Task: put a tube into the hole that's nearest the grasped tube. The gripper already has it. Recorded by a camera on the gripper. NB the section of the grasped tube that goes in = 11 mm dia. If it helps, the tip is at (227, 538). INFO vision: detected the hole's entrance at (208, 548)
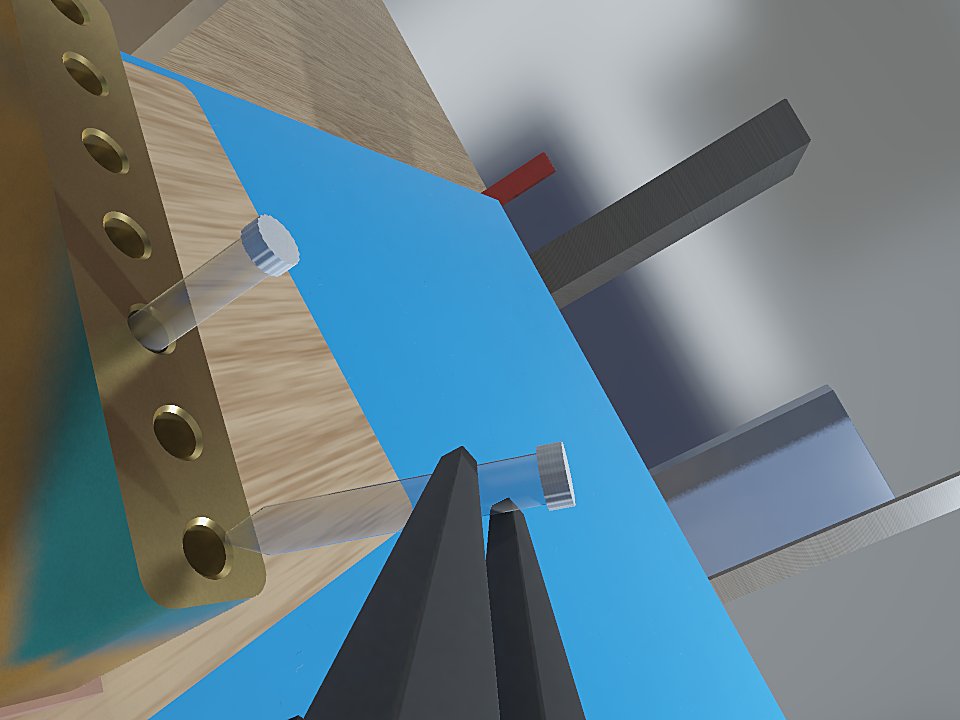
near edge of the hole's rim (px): (190, 557)
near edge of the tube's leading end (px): (225, 540)
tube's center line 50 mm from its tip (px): (442, 497)
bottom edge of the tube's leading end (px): (229, 544)
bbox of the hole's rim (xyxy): [186, 522, 229, 574]
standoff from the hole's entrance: 6 mm
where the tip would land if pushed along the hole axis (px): (210, 548)
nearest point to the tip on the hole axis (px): (226, 538)
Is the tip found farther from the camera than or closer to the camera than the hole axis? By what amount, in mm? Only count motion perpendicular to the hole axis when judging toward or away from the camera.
0 mm
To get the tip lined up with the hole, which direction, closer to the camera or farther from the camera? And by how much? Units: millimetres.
0 mm
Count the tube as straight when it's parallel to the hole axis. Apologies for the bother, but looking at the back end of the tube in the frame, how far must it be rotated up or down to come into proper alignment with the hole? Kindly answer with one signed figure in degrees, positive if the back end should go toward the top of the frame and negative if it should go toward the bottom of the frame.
+17°
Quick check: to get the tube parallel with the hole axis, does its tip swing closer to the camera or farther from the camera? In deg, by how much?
farther, 10°
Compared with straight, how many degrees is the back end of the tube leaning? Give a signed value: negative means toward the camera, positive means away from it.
+10°
